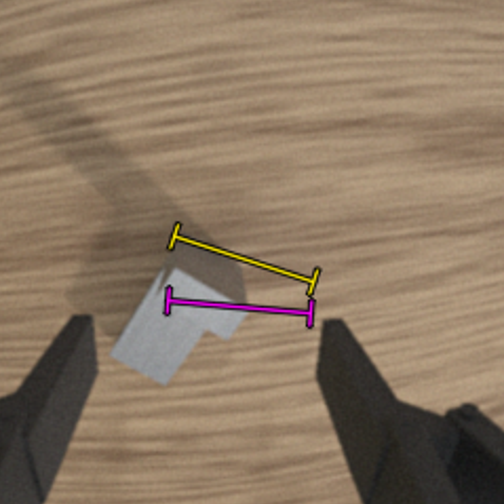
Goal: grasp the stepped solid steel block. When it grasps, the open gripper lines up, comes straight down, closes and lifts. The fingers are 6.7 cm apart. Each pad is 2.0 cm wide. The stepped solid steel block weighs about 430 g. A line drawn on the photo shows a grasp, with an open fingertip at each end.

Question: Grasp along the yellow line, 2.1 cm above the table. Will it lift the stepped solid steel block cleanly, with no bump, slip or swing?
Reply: No
